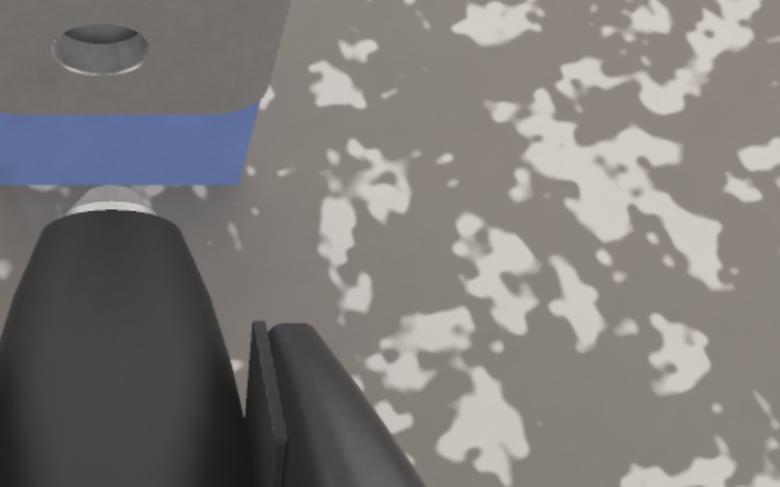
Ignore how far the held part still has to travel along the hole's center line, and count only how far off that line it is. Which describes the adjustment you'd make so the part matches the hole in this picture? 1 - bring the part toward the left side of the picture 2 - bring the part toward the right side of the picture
1
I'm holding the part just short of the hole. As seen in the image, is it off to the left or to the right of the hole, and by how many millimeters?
To the right, 1.2 mm
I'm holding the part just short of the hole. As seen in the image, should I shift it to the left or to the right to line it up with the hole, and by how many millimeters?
To the left, 1.2 mm
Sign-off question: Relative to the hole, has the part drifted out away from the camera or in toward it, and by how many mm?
Out away from the camera, 1.0 mm
